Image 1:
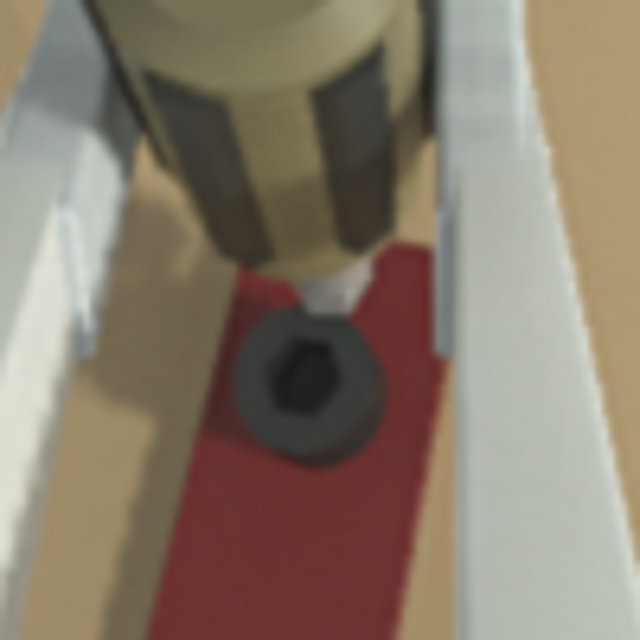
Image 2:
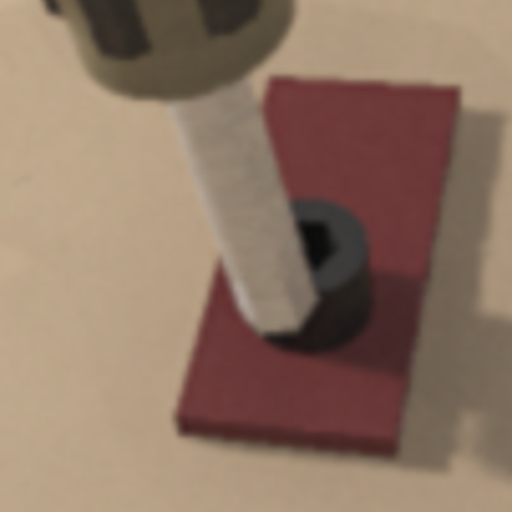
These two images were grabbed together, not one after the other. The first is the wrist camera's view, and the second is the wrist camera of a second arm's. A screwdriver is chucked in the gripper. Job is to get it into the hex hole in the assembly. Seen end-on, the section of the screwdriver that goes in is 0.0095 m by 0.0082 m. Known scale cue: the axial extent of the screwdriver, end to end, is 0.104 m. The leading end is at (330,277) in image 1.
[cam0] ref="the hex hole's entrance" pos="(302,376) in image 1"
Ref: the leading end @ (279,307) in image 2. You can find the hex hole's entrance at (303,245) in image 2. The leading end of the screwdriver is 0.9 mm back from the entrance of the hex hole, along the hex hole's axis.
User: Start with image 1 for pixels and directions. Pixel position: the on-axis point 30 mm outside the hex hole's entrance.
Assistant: (250,318)

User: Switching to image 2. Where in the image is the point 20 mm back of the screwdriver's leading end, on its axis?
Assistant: (244,200)

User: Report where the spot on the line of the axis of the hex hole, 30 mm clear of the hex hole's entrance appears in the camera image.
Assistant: (281,75)

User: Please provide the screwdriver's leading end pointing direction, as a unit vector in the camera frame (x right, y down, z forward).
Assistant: [0.25, 0.66, 0.71]

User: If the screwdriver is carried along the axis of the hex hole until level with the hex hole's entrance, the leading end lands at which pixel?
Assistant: (280,312)

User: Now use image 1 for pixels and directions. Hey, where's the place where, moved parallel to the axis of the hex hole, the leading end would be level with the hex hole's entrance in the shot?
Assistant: (331,279)

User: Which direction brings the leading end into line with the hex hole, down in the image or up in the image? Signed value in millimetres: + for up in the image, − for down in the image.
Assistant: -11.0

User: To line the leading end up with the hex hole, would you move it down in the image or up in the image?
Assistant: Down

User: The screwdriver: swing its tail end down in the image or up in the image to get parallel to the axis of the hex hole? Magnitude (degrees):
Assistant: 0°

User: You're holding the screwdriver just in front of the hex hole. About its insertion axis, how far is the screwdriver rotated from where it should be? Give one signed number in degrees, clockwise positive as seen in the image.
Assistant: -11°

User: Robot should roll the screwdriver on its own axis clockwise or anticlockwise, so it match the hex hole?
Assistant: clockwise

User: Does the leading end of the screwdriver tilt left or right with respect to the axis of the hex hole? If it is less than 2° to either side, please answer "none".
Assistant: Left

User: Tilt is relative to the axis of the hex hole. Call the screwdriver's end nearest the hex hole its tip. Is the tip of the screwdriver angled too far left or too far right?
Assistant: Too far left

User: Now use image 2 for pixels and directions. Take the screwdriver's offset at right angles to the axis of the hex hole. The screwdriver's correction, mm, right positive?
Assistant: 4.0 mm
